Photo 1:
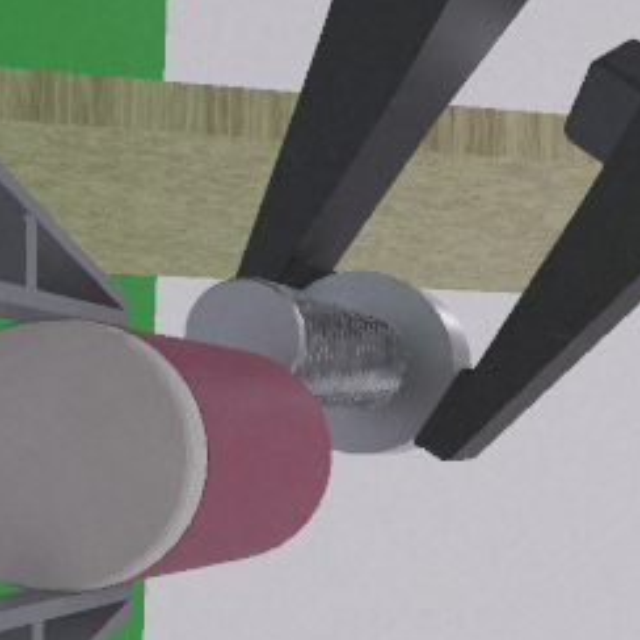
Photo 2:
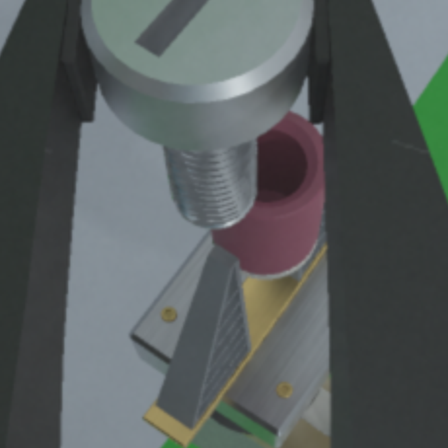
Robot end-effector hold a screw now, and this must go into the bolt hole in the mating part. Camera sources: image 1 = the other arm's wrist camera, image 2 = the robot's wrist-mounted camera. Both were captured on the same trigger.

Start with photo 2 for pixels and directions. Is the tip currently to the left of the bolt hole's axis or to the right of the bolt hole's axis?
left
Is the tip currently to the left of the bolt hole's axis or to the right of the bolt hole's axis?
left
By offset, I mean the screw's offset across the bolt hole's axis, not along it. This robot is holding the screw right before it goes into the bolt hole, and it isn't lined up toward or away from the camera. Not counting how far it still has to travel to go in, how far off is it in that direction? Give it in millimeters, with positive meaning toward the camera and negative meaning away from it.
+11.0 mm
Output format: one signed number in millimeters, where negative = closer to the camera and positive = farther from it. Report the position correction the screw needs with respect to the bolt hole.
11.0
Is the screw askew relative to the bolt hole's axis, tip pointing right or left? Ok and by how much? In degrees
0 degrees
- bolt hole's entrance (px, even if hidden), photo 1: [227, 454]
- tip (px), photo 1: [242, 336]
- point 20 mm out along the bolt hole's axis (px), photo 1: [288, 454]
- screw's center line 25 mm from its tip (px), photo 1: [311, 351]
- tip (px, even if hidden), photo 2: [213, 191]
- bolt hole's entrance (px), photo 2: [266, 160]
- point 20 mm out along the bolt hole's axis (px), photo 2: [268, 113]
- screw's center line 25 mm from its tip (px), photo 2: [207, 130]
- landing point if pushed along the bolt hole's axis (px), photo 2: [215, 212]
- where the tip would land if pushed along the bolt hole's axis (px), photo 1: [209, 329]
